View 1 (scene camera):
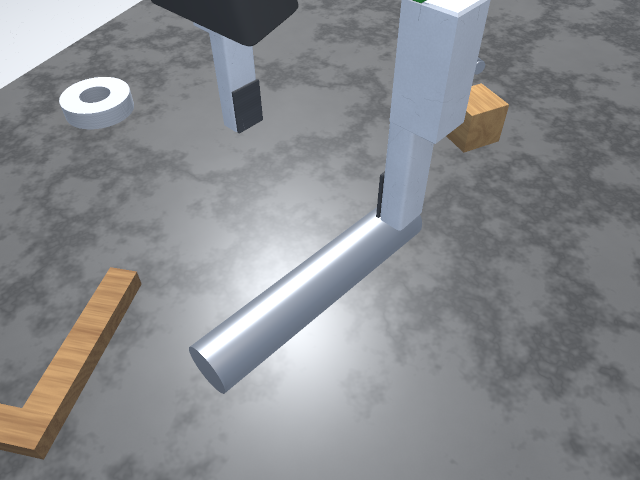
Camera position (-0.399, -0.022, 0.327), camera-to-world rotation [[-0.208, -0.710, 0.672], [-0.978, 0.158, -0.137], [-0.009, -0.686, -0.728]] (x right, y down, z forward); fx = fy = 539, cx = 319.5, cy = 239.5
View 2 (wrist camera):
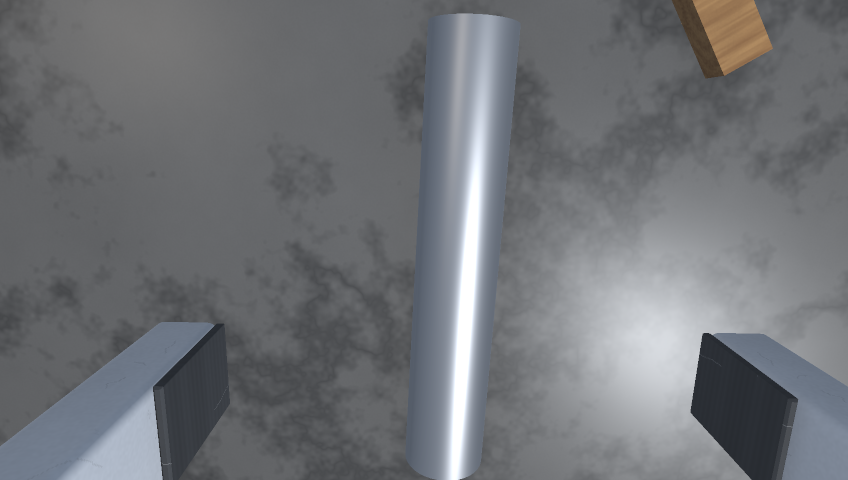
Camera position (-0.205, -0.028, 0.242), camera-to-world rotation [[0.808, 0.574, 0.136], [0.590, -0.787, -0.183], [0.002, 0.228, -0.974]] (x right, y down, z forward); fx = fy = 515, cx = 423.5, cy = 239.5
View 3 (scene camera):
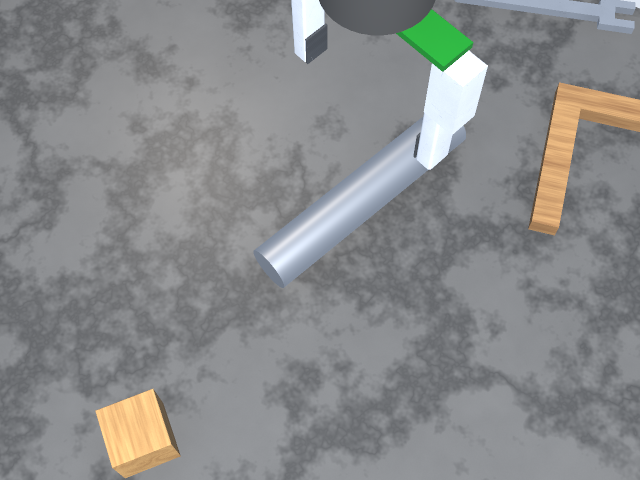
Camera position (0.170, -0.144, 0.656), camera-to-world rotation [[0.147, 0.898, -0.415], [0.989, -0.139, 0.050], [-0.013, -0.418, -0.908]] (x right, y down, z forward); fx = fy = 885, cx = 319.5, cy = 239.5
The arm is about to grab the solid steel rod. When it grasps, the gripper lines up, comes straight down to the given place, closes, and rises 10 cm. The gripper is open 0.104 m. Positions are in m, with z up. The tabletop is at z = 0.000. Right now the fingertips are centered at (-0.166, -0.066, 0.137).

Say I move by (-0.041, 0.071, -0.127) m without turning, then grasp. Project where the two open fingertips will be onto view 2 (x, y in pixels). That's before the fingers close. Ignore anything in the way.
(342, 49) and (585, 55)

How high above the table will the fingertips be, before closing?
0.010 m

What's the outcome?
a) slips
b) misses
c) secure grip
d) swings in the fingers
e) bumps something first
d
